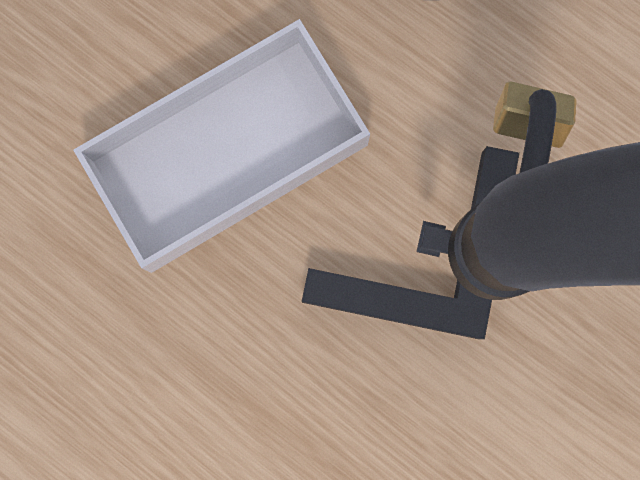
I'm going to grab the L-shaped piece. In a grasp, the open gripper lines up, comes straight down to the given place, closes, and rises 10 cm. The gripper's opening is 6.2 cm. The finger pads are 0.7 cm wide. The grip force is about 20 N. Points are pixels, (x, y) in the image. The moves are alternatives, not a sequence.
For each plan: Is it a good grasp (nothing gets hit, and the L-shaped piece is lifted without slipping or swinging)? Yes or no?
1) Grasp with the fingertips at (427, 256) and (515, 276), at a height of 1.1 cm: Yes
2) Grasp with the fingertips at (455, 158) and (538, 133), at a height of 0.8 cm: No
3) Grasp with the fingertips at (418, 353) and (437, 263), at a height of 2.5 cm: No
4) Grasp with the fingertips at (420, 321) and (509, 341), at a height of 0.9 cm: No
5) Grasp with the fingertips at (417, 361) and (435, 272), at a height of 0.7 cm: Yes
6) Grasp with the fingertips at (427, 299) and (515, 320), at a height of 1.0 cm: No
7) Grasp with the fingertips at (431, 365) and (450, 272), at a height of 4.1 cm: No
